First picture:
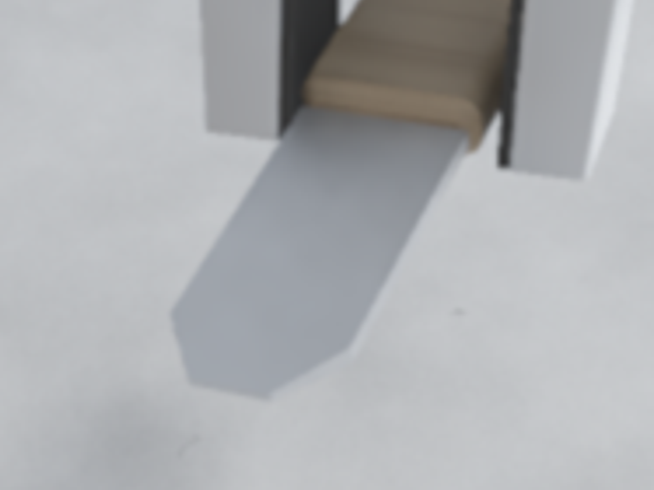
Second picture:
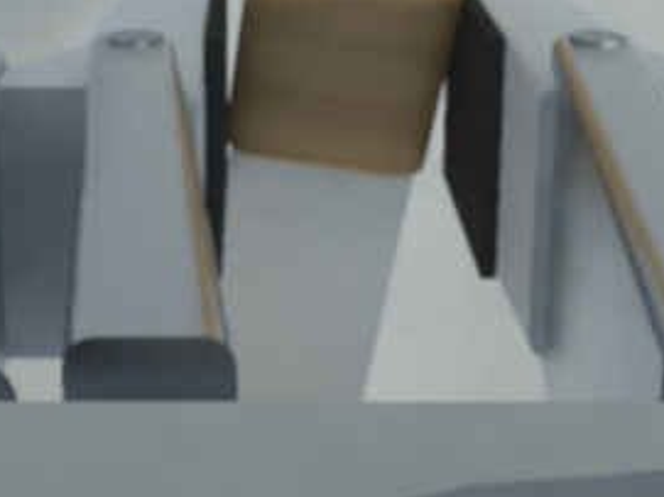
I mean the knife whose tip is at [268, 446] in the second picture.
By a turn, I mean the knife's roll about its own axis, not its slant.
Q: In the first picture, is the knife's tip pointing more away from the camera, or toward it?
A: Toward
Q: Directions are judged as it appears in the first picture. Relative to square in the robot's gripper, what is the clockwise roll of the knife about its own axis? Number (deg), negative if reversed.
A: -4
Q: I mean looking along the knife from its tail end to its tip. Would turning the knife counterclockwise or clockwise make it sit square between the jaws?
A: Counterclockwise
